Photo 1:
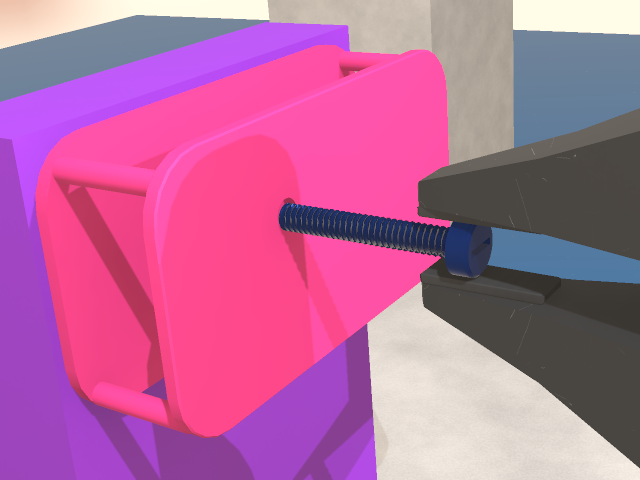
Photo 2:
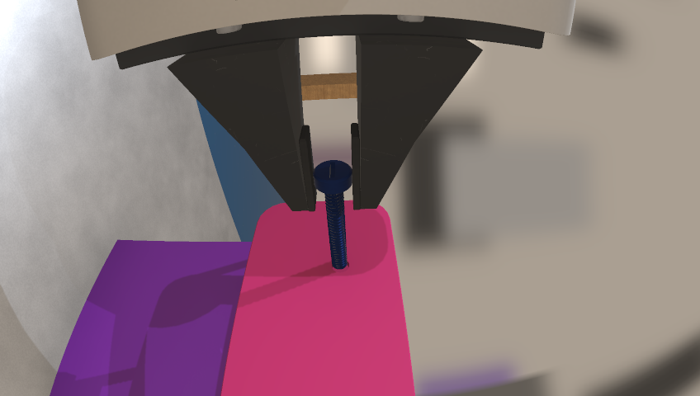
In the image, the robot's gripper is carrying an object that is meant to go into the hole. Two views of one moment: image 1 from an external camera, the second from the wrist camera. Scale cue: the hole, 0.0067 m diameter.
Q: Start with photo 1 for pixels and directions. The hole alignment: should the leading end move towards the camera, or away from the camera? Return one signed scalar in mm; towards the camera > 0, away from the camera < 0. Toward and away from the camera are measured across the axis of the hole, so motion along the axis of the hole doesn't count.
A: -0.4
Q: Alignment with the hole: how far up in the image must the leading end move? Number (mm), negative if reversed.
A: 0.6
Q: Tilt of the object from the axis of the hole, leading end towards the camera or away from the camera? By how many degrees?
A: 0 degrees
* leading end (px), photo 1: (286, 216)
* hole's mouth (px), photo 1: (287, 213)
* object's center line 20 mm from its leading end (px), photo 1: (369, 230)
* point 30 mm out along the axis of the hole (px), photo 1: (415, 234)
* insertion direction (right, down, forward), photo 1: [-0.83, -0.14, 0.53]
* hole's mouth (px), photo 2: (340, 265)
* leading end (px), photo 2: (339, 263)
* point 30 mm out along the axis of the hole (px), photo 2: (336, 206)
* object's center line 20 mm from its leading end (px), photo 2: (336, 227)
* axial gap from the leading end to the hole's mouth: 0.2 mm
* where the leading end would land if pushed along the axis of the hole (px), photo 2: (339, 264)
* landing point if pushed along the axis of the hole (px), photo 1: (285, 216)
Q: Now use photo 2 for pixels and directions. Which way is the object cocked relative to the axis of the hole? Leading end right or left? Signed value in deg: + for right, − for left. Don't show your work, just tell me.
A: 0
